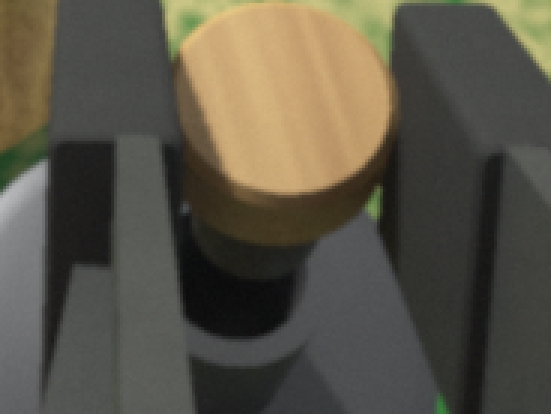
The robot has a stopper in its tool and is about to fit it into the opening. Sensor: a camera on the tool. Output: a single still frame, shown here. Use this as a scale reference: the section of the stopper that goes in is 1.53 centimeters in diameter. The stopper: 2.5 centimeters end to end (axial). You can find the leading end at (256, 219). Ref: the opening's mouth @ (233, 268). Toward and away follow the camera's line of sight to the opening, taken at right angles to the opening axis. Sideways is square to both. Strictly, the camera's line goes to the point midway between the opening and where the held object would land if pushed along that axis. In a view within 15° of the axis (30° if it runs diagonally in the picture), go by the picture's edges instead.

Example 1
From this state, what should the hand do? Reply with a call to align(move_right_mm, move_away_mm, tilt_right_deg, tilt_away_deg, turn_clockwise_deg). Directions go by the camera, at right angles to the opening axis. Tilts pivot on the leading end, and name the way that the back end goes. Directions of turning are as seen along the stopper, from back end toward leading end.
align(0.1, 0.1, 6, -1, 0)

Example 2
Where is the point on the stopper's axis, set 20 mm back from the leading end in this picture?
(276, 123)

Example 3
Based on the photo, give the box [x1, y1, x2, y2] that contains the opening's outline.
[159, 198, 307, 340]

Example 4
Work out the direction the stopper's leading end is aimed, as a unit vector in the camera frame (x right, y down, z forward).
[-0.05, 0.52, 0.85]

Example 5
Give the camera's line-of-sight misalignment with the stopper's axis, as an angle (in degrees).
26.8°

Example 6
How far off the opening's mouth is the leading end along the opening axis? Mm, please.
13.4 mm

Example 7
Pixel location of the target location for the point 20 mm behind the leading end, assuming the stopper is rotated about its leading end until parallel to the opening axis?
(298, 135)

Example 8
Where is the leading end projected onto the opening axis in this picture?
(257, 219)

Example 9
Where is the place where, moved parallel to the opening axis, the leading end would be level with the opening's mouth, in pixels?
(232, 268)
